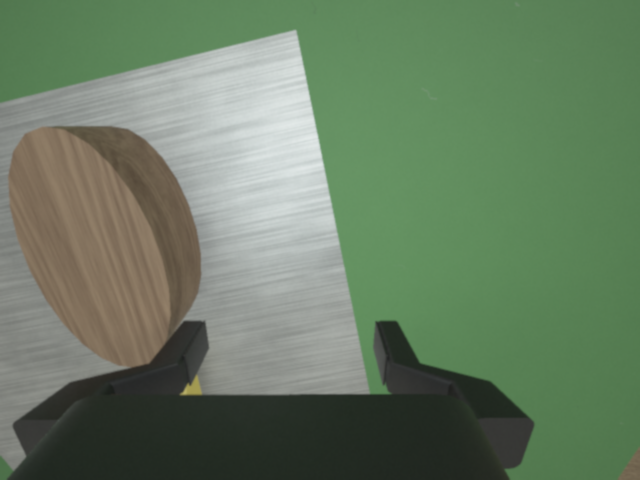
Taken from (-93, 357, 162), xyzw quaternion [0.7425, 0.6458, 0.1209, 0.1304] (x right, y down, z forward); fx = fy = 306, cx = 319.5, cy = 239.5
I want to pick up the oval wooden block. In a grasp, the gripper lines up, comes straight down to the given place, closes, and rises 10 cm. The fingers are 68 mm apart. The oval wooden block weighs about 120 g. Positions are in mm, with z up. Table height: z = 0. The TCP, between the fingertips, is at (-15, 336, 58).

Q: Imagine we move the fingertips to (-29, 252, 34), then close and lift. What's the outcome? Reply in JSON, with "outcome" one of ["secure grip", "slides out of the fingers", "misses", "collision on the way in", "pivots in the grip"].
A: {"outcome": "secure grip"}
